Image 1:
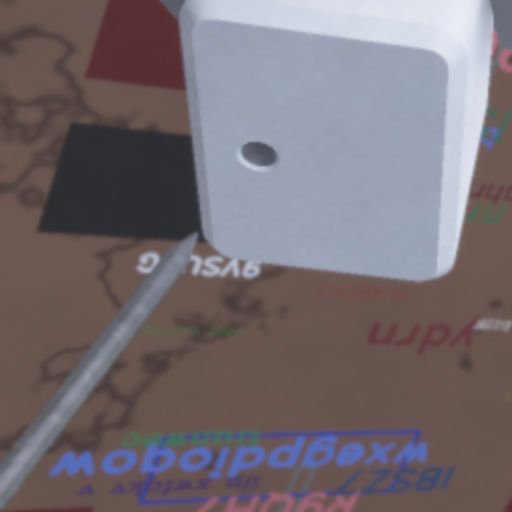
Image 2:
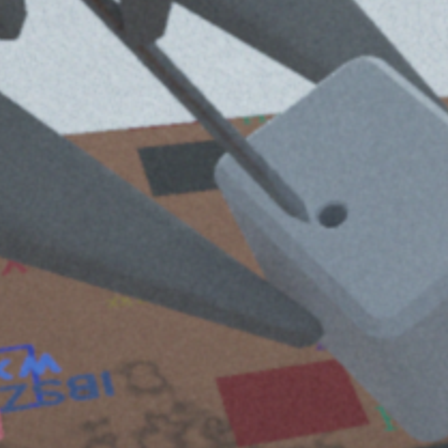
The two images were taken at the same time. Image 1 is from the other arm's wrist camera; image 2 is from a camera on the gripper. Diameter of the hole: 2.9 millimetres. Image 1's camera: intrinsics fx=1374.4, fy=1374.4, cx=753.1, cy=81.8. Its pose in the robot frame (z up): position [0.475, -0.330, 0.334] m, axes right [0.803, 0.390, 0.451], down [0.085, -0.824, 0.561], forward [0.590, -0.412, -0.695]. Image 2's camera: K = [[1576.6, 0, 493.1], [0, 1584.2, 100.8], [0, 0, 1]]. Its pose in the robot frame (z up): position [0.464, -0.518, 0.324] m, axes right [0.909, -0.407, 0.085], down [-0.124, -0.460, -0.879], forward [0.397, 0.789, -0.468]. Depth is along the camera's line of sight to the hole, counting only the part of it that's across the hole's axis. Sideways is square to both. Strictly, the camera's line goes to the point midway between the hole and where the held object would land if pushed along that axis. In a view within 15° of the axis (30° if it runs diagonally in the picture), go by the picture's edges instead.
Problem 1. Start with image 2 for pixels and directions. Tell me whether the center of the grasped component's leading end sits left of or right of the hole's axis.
Left
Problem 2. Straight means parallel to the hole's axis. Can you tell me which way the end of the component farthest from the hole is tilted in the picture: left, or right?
Left
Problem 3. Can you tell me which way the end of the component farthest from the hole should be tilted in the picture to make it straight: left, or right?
Right
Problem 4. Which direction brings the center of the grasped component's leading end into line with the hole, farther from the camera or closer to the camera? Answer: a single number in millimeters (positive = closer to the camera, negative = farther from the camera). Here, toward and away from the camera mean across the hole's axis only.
-4
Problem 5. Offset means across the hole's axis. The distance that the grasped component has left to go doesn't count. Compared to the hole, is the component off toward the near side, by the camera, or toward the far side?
Toward the near side, 4 mm.
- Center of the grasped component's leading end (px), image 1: (196, 233)
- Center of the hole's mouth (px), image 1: (258, 156)
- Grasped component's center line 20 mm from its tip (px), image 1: (46, 426)
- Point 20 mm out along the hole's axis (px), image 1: (182, 358)
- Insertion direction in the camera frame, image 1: [0.00, -0.67, 0.74]
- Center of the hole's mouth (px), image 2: (331, 214)
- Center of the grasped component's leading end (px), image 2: (309, 222)
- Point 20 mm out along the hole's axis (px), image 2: (274, 82)
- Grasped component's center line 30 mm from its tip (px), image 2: (131, 35)
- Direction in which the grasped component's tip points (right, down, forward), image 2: [0.37, 0.54, 0.76]
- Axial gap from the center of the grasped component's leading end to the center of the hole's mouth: 6 mm
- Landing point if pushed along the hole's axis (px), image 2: (325, 257)
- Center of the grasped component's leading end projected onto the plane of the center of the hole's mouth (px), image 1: (217, 180)
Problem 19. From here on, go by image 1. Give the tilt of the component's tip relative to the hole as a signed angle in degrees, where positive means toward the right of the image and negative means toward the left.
+12°
